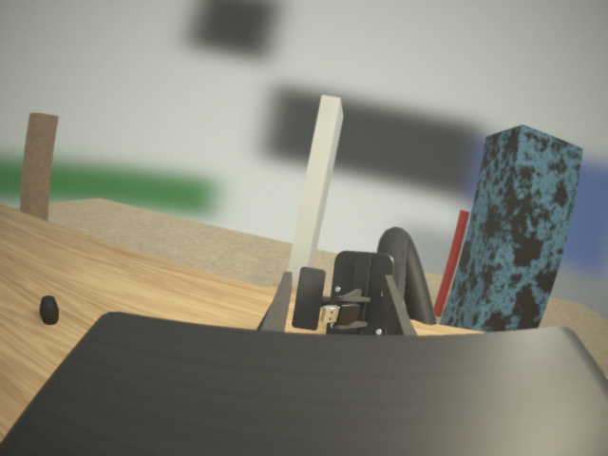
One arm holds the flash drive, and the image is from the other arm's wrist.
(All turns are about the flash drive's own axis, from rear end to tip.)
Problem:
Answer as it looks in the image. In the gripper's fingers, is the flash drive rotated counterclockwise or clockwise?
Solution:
clockwise

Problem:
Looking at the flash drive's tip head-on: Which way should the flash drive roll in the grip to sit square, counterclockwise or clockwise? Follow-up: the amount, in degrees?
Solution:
18° counterclockwise
